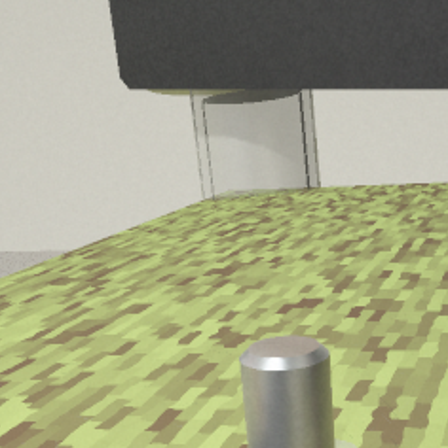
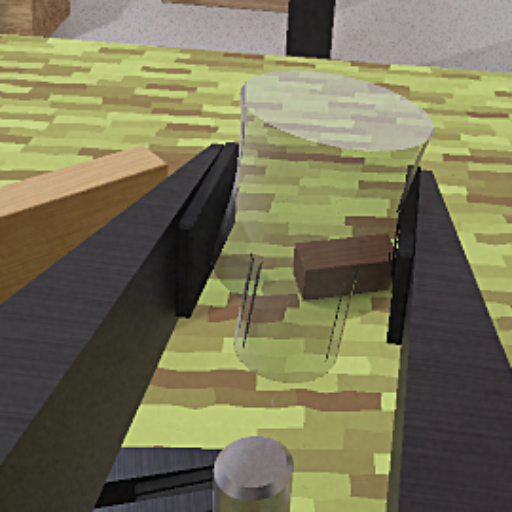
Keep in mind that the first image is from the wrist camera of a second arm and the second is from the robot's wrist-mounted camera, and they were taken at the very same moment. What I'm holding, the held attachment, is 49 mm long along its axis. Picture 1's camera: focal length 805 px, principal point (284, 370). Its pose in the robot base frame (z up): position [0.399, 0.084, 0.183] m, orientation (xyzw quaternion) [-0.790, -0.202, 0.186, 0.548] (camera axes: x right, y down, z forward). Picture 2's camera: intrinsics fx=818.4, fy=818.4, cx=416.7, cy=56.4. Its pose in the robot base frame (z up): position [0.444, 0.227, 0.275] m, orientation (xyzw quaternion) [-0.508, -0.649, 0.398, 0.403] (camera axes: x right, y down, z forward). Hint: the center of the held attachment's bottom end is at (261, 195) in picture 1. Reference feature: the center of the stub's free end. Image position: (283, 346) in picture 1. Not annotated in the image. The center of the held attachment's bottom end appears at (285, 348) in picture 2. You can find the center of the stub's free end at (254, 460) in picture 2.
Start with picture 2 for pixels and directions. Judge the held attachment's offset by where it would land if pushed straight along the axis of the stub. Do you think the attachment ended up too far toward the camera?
No
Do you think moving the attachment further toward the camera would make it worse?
No
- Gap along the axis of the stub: 25 mm
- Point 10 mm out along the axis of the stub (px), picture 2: (257, 421)
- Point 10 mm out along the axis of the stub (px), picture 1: (279, 288)
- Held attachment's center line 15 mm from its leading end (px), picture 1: (251, 100)
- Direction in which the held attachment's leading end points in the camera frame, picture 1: [0.10, 0.97, 0.20]
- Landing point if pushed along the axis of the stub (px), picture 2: (278, 447)
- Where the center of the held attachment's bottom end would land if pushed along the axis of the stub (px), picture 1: (273, 338)
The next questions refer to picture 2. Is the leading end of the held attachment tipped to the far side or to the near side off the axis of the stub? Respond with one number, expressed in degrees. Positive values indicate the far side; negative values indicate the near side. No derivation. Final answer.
-4
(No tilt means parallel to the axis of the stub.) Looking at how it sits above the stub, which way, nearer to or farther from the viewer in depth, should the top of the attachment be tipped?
Toward the viewer
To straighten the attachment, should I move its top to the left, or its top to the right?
Top to the left
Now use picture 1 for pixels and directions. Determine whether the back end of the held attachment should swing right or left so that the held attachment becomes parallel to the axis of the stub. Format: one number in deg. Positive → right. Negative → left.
1
